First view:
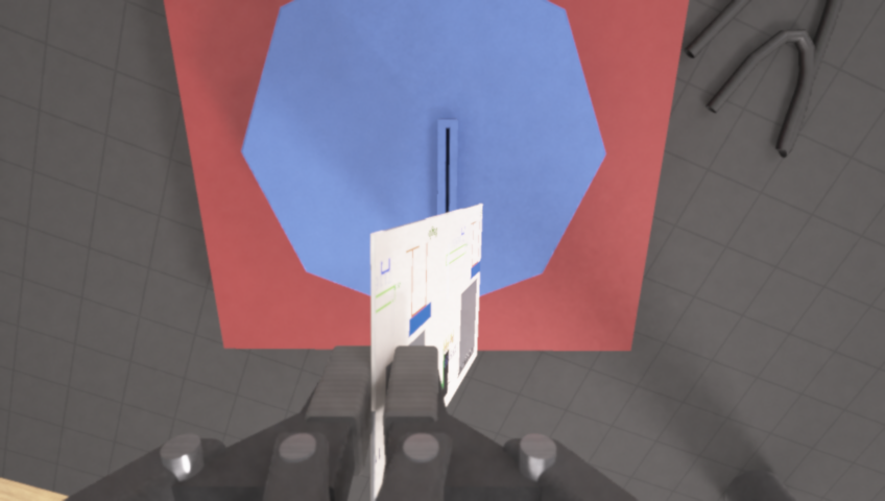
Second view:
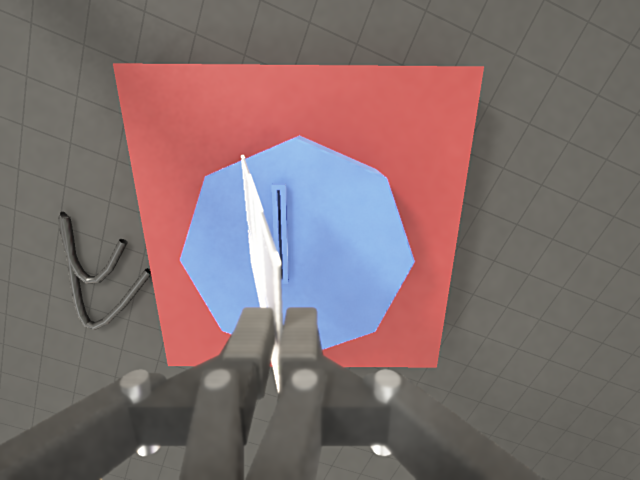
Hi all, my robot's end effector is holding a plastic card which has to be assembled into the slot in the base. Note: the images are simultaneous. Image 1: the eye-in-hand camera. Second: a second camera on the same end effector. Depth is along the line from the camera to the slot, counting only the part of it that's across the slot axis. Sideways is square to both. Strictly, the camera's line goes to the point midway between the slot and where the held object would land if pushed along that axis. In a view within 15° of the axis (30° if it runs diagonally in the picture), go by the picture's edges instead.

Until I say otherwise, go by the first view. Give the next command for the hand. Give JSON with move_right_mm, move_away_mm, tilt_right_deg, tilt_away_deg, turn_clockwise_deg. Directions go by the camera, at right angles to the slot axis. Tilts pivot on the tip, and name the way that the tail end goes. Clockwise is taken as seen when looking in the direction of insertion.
{"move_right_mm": -7.6, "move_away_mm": -23.6, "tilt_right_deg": 15, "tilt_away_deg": 12, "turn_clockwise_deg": 0}
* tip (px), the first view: x=478, y=281
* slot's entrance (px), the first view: x=447, y=198
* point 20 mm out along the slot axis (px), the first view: x=447, y=211
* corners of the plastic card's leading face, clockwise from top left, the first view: x=479, y=208, x=482, y=208, x=476, y=350, x=474, y=350
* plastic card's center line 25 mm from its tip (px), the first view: x=460, y=299
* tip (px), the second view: x=247, y=213
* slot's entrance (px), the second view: x=280, y=237
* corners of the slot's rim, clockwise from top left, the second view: x=277, y=191, x=280, y=191, x=282, y=278, x=280, y=278
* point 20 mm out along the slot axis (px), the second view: x=275, y=249
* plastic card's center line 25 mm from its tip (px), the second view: x=254, y=238
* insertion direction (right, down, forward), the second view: [0.00, -0.33, 0.94]
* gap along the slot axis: 0.0304 m
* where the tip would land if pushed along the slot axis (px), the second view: x=259, y=199
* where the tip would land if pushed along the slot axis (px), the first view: x=472, y=252
